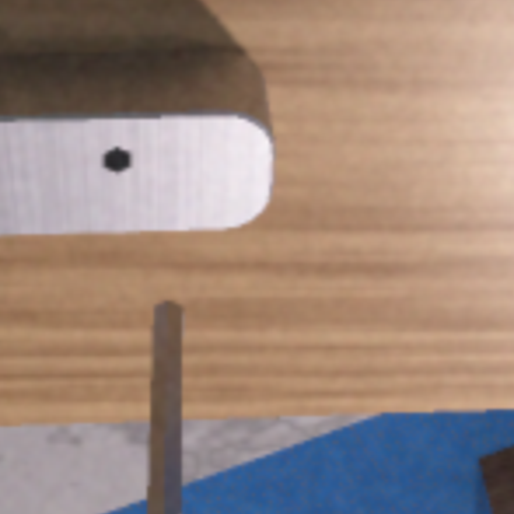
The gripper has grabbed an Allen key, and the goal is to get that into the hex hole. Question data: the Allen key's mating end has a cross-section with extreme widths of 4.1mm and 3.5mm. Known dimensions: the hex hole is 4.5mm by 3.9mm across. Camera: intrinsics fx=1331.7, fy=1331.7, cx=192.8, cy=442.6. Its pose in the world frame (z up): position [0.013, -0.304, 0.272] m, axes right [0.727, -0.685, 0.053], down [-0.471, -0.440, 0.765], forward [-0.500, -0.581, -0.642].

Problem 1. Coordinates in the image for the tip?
(168, 311)
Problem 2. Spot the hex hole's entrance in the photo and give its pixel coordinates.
(117, 160)
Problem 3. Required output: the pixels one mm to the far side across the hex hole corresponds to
5.9
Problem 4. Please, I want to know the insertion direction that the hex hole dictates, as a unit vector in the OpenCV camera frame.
[-0.05, -0.76, 0.64]
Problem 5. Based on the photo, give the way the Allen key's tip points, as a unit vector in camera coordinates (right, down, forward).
[0.00, -0.71, 0.70]
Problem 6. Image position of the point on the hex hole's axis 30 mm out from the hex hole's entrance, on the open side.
(121, 313)
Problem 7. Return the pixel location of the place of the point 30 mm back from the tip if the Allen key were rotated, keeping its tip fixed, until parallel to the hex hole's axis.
(179, 508)
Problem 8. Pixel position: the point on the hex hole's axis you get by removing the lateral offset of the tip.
(121, 323)
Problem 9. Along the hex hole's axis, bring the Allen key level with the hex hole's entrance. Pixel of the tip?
(158, 148)
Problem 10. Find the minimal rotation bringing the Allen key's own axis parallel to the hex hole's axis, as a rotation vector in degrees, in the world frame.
[5, -1, 0]
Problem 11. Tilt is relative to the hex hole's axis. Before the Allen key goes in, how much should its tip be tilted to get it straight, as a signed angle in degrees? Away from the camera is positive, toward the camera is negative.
-5°
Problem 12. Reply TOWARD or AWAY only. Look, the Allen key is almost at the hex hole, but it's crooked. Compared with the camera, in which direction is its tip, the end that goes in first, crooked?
AWAY
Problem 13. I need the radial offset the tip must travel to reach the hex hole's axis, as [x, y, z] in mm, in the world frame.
[-5.3, 2.7, 0.0]
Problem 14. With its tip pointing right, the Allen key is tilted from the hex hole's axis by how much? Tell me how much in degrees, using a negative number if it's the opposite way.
3
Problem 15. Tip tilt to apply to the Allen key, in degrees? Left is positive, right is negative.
+3°
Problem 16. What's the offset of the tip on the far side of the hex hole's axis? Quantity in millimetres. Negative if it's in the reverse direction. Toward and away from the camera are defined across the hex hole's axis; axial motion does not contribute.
-1.7
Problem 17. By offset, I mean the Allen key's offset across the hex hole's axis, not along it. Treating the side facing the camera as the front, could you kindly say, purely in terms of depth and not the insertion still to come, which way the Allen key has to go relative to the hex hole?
Toward the back
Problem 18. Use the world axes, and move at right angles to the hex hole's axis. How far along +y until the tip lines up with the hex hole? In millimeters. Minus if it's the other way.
2.7
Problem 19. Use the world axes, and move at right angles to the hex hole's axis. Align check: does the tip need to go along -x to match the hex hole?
yes
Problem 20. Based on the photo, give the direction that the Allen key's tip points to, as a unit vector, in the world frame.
[-0.02, -0.10, -1.00]
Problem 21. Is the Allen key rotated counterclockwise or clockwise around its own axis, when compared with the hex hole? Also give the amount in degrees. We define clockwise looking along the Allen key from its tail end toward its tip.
Unclear from this view: probably between 4° clockwise and 31° counterclockwise. A closer look or another angle would help.
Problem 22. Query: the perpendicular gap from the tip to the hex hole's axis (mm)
6.0 mm
